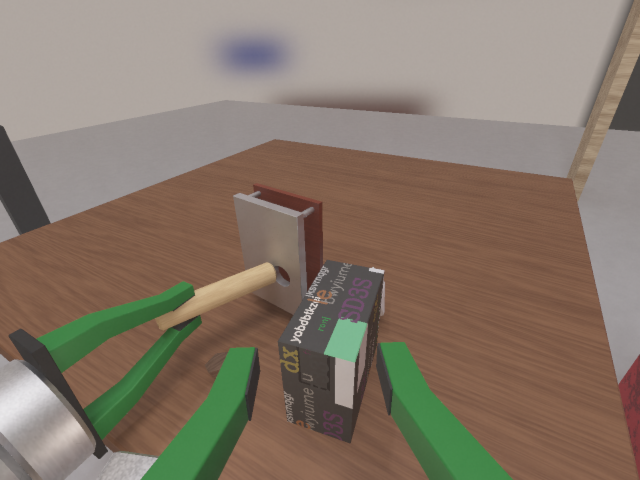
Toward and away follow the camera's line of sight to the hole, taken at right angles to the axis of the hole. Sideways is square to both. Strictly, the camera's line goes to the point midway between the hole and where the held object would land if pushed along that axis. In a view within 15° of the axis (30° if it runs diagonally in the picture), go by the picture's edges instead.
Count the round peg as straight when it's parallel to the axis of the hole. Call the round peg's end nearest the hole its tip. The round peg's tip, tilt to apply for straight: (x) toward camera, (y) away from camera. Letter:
y

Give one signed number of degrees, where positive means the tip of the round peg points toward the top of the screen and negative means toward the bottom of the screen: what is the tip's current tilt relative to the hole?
-12

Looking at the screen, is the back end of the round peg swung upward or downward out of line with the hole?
upward

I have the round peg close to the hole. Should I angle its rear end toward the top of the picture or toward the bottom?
Bottom

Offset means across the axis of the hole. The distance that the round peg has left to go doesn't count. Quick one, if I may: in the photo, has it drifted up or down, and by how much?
Up, 8.0 mm

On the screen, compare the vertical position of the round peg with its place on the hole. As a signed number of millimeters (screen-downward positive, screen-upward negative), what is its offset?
-8.0 mm

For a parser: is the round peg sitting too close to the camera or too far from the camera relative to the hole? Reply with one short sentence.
It is too far from the camera.

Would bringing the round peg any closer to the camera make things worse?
No
